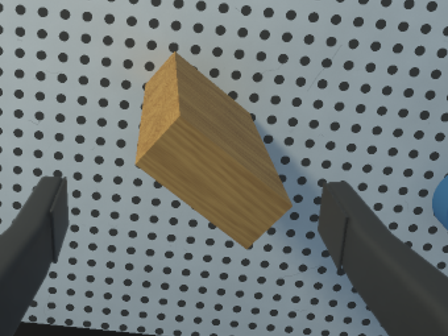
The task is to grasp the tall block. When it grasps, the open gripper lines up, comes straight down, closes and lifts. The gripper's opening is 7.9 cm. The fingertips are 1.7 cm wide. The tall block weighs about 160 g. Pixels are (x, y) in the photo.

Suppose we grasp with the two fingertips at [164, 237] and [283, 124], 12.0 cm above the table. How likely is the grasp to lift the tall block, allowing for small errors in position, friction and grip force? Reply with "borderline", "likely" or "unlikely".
borderline
